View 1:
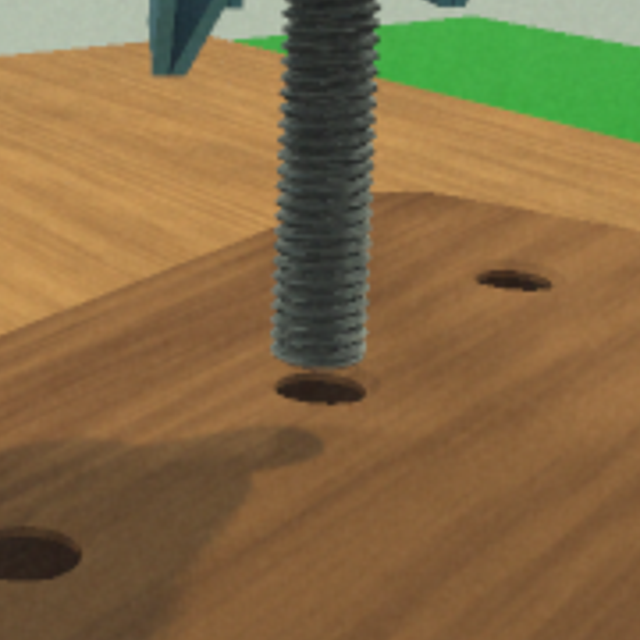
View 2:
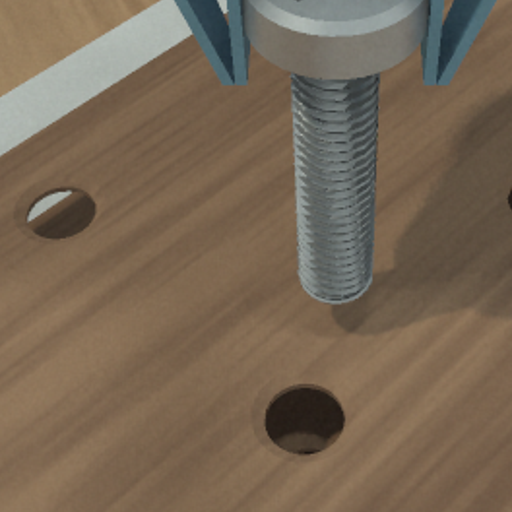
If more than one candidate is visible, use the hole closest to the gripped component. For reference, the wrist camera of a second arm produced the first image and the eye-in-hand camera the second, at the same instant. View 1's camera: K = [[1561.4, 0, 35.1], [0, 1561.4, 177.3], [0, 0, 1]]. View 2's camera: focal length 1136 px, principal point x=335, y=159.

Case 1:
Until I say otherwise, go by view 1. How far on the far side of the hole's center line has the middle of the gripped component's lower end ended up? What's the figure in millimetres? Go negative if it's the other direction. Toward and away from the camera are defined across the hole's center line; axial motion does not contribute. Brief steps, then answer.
View 1: lower end at x=317, y=355, hole at x=320, y=380
View 2: lower end at x=335, y=276, hole at x=304, y=414
Let g be the gap along the axis, d the offset away from view 1's camera, and s the offset to the right in view 1
s ≈ -0.5 mm
In view 1 it looks 3.2 mm out along the axis: 0.93 g + 0.37 d = 3.2
In view 2 it looks 21.1 mm out along the axis: 0.51 g - 0.82 d + 0.25 s = 21.1
Solving: g = 11.0 mm, d = -19.0 mm
=> -19.0
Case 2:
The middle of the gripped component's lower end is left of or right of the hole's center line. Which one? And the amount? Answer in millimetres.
0.5 mm left
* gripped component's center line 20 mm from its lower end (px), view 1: x=323, y=200
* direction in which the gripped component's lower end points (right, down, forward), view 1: [0.01, 0.97, 0.24]
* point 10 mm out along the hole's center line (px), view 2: x=302, y=378
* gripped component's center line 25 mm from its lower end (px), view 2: x=335, y=170
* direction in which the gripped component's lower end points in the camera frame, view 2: [0.00, 0.68, 0.73]
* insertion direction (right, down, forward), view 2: [0.01, 0.69, 0.73]
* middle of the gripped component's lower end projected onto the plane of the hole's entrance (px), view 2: x=335, y=316
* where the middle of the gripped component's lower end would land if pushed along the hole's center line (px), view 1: x=313, y=436
